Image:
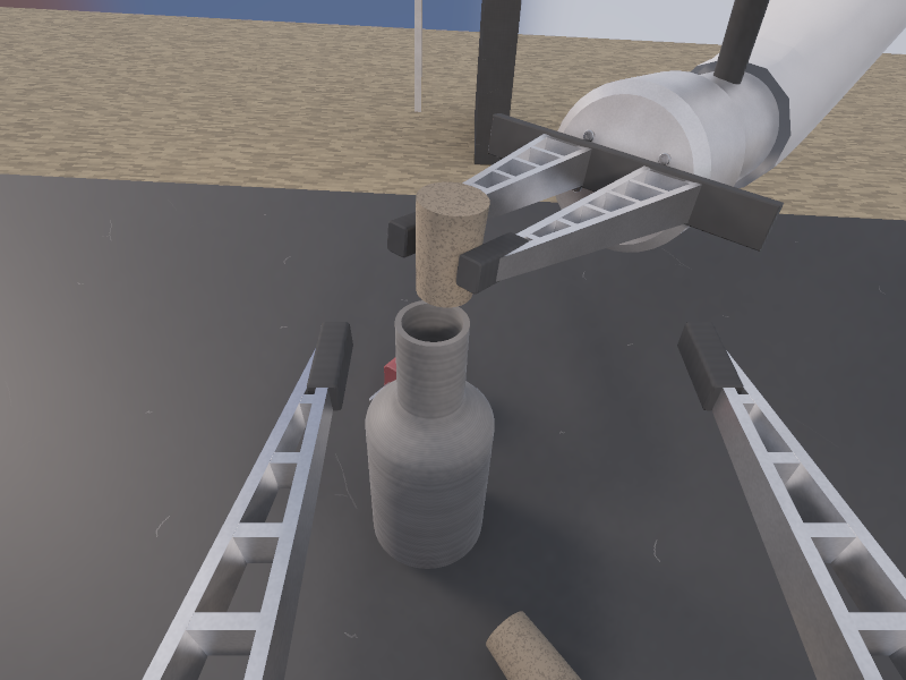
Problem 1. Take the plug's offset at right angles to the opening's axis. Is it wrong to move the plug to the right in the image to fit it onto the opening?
Yes
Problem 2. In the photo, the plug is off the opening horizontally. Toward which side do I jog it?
The left side
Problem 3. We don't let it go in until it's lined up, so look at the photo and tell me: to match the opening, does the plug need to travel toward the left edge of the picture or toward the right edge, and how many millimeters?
Toward the left edge, 3.4 mm
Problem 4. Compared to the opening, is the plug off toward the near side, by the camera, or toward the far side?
Toward the far side, 3.7 mm.
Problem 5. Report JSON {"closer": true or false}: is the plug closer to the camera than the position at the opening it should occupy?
{"closer": false}
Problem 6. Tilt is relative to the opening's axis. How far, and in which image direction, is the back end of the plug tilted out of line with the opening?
3° to the right
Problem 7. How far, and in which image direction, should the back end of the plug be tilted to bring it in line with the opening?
3° to the left
